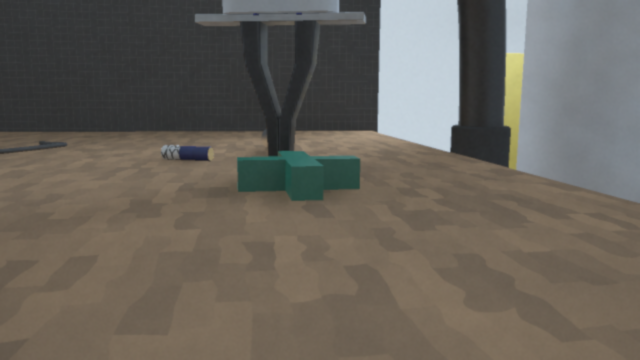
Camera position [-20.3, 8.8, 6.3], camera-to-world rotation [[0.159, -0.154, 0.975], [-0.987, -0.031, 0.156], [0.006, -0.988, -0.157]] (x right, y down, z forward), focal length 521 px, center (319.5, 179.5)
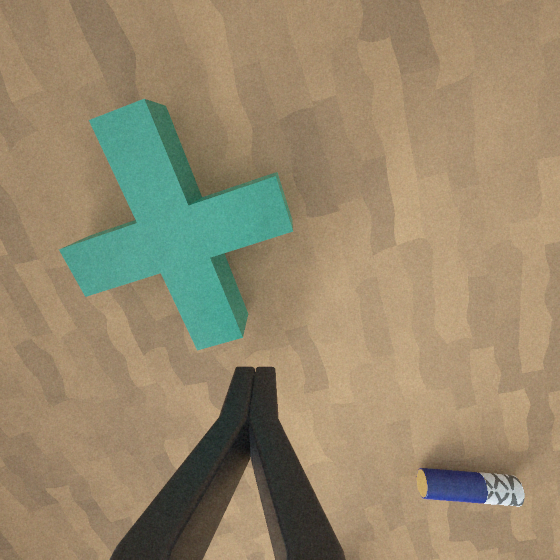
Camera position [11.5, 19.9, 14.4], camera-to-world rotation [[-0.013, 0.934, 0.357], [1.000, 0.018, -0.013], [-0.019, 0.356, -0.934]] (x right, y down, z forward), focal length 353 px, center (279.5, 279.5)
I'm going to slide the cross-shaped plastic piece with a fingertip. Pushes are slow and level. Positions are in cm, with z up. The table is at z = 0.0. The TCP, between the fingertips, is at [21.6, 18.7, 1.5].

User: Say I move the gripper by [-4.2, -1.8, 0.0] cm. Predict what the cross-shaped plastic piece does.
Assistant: It slides along with almost no turn.

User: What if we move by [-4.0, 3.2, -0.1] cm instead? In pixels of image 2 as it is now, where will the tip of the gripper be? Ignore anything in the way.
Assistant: [332, 306]

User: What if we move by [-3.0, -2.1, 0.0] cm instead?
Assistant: [204, 327]
